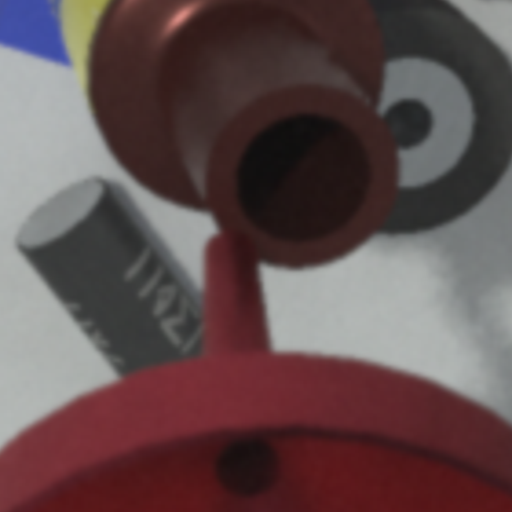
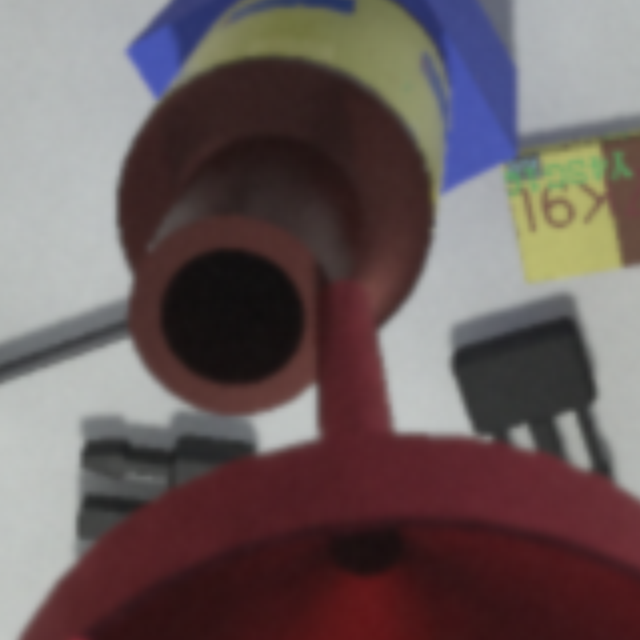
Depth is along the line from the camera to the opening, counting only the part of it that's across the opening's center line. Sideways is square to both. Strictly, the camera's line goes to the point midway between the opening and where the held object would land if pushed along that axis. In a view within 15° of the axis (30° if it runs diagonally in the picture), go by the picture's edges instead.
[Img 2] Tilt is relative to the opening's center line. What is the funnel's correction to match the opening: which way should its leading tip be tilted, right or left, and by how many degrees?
Right, 8 degrees
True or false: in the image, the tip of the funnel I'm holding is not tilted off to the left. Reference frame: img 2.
False
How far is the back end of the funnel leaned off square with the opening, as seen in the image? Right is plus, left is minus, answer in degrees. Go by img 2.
8°
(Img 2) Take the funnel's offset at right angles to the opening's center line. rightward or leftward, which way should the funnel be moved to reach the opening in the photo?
leftward
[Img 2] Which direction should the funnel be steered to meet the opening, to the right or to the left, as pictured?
It should be steered to the left.
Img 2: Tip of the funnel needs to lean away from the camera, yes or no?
Yes
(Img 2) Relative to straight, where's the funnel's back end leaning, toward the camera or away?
It's leaning away from the camera.
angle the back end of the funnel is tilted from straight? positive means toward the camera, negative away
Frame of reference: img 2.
-3°
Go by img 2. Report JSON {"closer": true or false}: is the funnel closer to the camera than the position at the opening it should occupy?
{"closer": true}
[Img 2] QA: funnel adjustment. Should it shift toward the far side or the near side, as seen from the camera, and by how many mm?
Far side, 4.9 mm
